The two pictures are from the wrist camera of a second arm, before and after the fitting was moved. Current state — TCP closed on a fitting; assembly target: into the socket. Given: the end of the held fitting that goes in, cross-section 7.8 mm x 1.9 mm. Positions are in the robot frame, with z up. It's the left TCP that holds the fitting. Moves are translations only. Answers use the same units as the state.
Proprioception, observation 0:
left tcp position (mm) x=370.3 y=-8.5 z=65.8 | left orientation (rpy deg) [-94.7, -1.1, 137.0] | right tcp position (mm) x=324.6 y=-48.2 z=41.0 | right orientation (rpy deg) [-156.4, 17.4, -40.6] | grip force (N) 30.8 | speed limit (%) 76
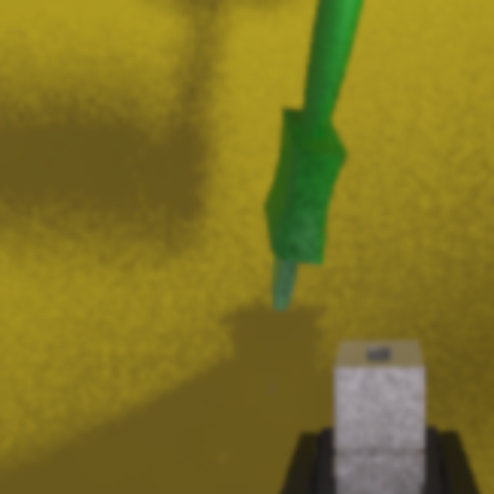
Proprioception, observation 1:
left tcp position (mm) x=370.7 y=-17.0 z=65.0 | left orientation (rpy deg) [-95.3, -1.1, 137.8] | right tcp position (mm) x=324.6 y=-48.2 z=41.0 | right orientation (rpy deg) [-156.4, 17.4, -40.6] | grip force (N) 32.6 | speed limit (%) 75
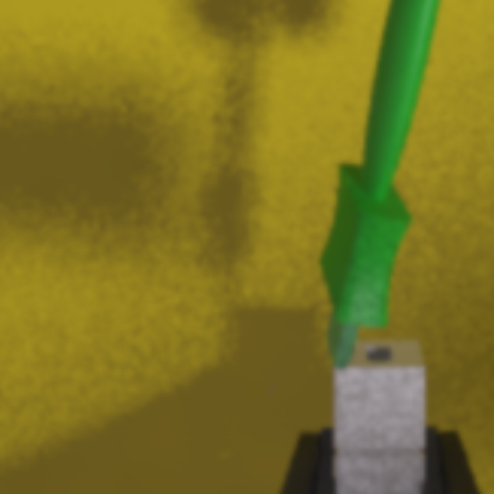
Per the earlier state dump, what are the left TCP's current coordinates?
x=370.7 y=-17.0 z=65.0

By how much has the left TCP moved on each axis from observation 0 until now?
x=0.4 y=-8.5 z=-0.8
